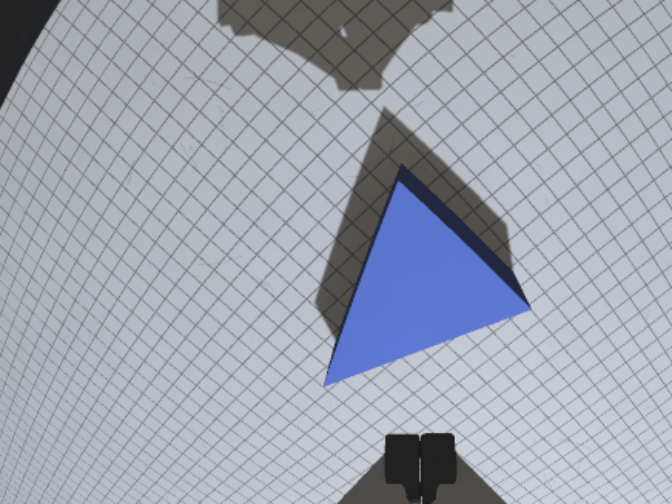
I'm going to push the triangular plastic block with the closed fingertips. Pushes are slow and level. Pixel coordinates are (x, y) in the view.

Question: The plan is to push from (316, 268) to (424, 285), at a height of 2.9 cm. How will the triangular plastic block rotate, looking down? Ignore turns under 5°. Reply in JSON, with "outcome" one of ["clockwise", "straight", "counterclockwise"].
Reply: {"outcome": "straight"}
